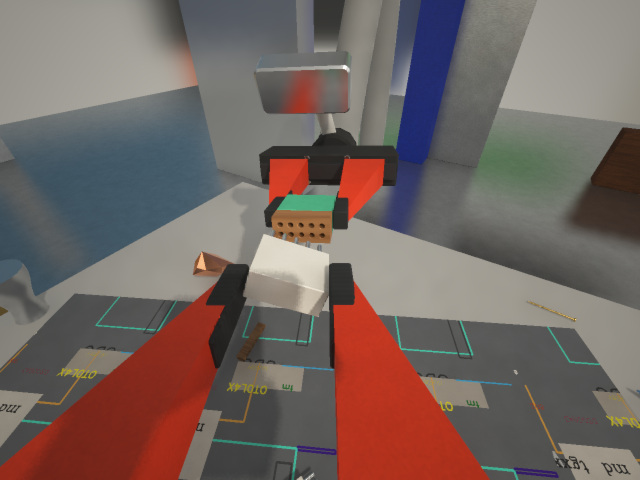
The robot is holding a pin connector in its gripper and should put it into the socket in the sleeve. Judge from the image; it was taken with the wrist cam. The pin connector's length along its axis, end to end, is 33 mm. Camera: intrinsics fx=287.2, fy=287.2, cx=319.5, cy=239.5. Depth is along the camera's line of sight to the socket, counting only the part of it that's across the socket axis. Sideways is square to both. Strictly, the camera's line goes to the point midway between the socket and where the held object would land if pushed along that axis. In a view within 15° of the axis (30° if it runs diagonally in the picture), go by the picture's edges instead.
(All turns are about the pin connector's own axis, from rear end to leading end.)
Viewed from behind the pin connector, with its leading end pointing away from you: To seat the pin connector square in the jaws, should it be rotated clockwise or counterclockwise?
counterclockwise
